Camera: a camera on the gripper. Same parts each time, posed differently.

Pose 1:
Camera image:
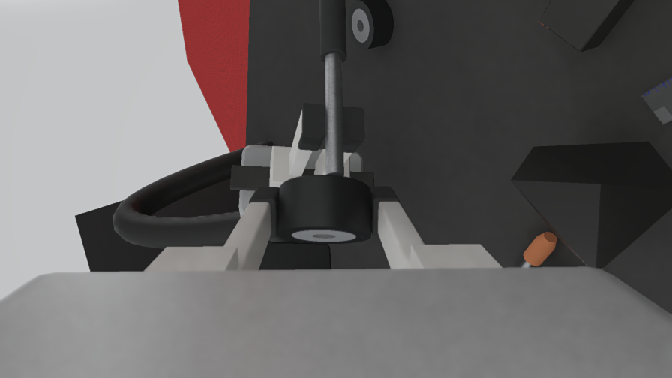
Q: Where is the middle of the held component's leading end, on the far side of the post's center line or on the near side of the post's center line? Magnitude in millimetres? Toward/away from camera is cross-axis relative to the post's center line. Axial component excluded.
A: 3.3 mm to the near side
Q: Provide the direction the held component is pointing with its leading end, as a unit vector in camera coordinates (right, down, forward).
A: [0.02, -0.95, 0.30]

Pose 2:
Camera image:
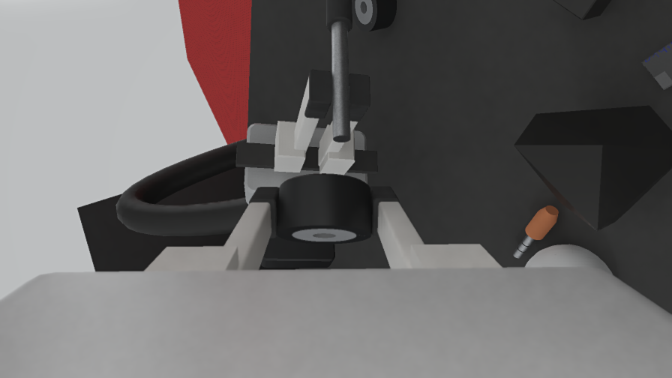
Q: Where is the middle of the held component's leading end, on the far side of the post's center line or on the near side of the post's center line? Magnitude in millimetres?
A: 1.5 mm to the near side
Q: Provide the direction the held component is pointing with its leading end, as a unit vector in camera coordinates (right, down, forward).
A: [0.01, -0.95, 0.32]

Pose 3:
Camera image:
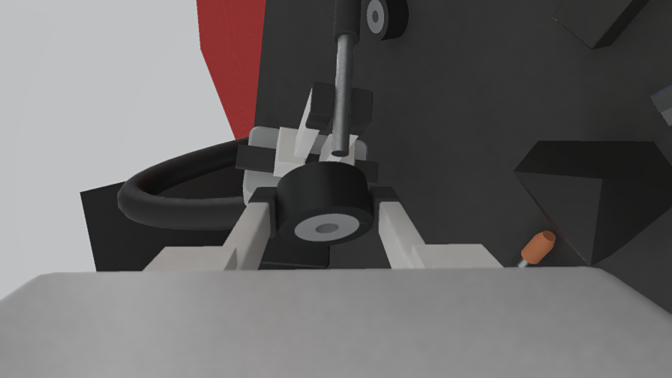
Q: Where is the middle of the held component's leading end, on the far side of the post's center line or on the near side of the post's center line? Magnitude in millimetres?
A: 1.3 mm to the near side
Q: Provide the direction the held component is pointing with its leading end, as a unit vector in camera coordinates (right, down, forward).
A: [-0.12, -0.86, 0.50]
